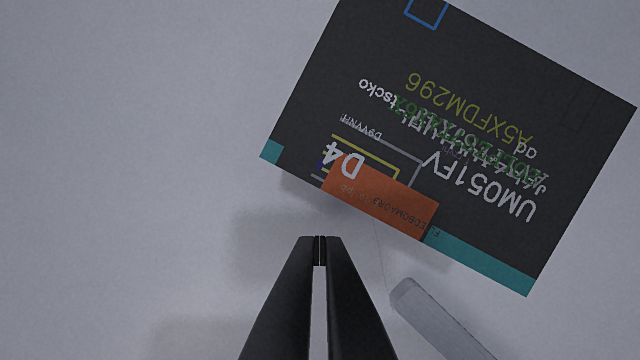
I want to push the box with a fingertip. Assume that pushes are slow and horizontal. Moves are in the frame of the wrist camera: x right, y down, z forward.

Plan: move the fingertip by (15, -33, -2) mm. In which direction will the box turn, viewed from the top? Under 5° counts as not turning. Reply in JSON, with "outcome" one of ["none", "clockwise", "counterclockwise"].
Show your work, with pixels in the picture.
The push goes from (319, 239) to (355, 163).
In the picture, it goes mostly up.
The center of mass is at (413, 141). Projected to the push's height, it's at (404, 144).
The push's line passes left of the center of mass.
Pushing up, left of the center of mass, turns it clockwise.
Answer: {"outcome": "clockwise"}

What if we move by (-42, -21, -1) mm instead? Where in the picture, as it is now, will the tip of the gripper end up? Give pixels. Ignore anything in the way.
(221, 190)

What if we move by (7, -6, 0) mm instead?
(336, 225)
